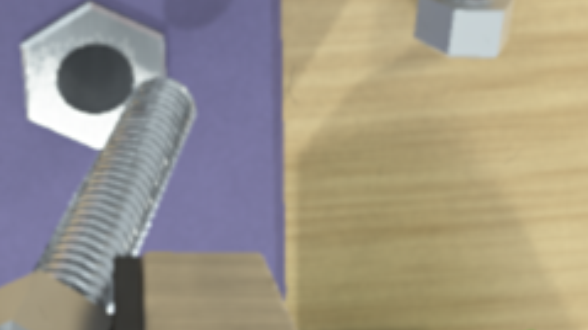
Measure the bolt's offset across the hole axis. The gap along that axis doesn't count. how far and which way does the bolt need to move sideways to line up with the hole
5.7 mm left
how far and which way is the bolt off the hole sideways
5.7 mm right
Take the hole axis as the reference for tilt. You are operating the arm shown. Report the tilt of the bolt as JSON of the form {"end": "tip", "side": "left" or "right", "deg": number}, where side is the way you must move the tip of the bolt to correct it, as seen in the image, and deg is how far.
{"end": "tip", "side": "left", "deg": 16}
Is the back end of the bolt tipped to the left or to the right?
left
